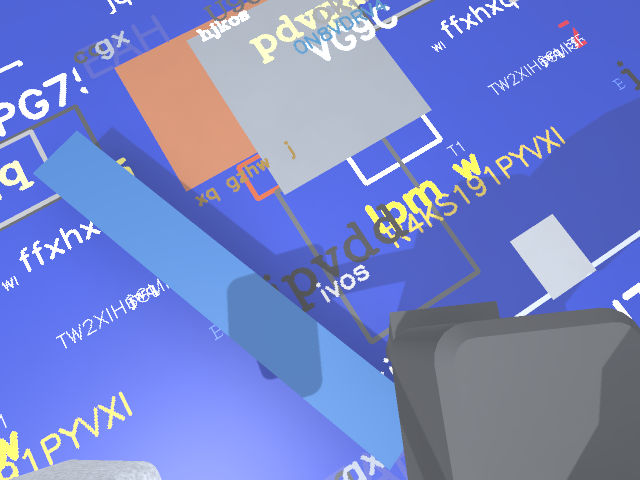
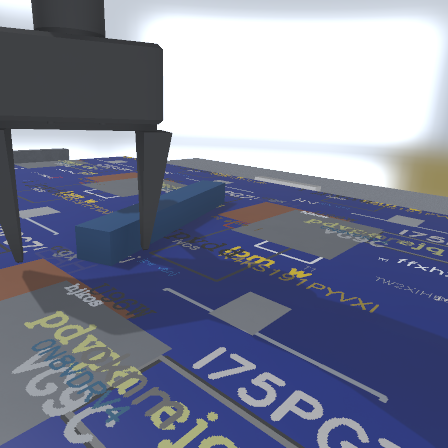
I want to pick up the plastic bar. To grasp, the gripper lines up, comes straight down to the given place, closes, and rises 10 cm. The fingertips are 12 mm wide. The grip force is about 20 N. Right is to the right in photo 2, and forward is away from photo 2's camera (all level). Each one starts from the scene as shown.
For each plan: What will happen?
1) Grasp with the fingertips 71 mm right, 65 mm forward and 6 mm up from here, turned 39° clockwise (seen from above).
A finger hits the plastic bar on the way in.
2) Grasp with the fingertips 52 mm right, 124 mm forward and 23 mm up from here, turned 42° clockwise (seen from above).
The fingers miss it, and close on air.
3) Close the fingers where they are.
It slips out as the fingers close.
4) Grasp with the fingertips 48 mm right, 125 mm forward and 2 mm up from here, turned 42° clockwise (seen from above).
It's held firmly, and lifts cleanly.
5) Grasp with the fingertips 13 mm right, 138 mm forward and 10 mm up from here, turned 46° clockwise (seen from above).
A finger hits the plastic bar on the way in.
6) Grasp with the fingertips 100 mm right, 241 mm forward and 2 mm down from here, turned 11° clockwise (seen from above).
It slips out as the fingers close.
